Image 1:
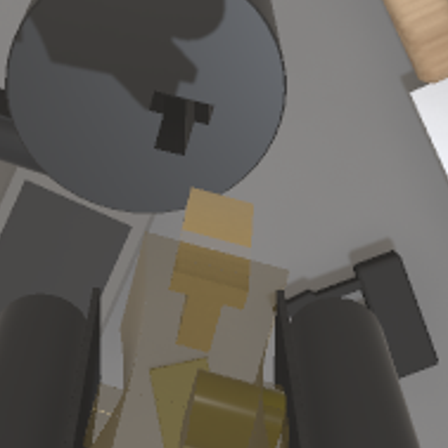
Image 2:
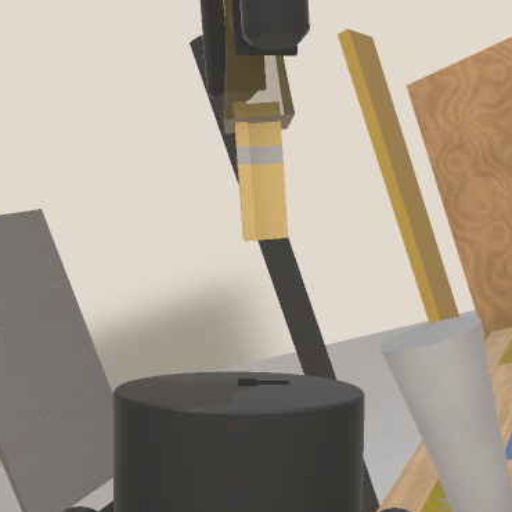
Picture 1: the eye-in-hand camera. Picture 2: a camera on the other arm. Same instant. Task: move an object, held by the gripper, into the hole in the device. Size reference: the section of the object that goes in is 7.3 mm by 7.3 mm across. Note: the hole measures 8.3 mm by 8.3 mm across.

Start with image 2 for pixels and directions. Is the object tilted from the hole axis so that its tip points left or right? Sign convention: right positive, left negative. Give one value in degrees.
+5
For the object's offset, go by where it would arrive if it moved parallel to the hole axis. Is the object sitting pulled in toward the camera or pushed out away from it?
Pushed out away from the camera, 5.0 mm.
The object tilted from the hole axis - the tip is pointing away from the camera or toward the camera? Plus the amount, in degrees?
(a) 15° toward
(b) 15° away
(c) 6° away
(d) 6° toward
c
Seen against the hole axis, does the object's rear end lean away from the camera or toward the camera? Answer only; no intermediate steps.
Toward
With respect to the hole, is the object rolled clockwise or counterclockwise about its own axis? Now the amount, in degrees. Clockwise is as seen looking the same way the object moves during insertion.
Counterclockwise, 1°
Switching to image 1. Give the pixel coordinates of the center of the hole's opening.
(176, 125)
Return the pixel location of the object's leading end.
(214, 223)
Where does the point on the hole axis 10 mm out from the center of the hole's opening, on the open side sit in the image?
(175, 159)
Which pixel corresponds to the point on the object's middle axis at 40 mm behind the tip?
(185, 432)
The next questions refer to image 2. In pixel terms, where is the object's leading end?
(265, 239)
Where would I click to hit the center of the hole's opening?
(263, 382)
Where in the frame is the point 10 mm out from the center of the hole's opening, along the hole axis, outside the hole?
(264, 320)
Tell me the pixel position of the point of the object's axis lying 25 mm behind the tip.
(254, 81)
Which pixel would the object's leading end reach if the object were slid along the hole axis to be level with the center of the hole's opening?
(263, 378)
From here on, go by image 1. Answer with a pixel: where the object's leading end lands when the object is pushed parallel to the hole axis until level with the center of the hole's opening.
(212, 134)
